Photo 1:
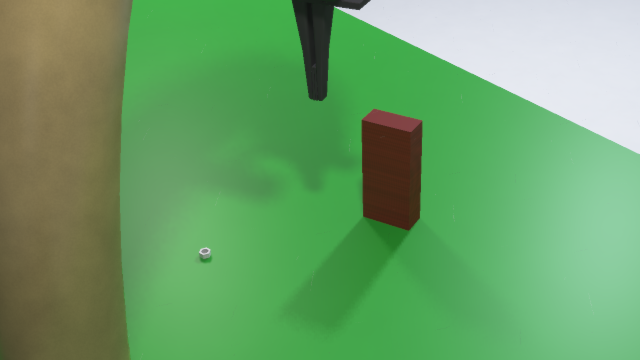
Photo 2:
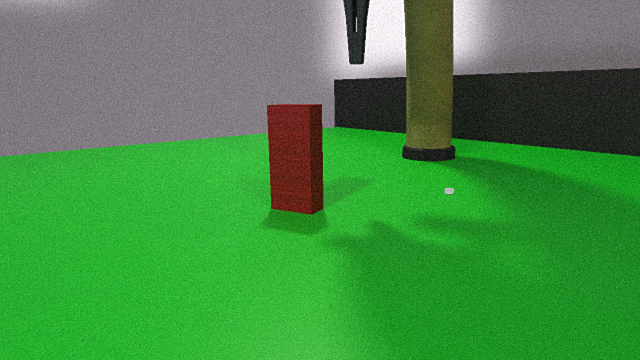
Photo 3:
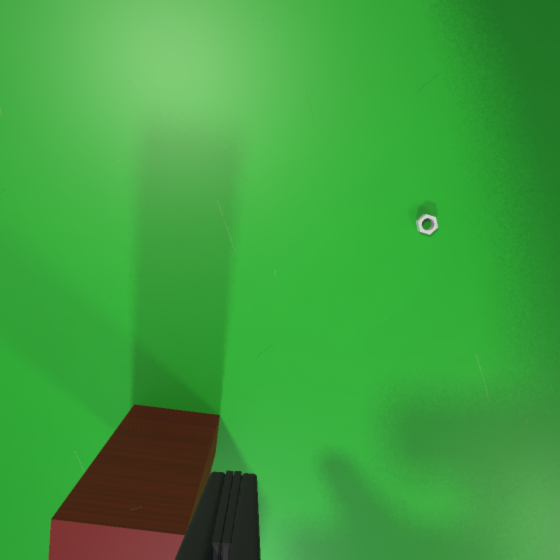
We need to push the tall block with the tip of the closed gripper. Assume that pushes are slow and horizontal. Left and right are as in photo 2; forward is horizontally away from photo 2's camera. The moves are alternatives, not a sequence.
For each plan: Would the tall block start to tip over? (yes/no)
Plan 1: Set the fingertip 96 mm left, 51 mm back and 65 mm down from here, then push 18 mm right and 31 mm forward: yes
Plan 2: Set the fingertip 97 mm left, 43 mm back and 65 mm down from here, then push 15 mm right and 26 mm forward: yes
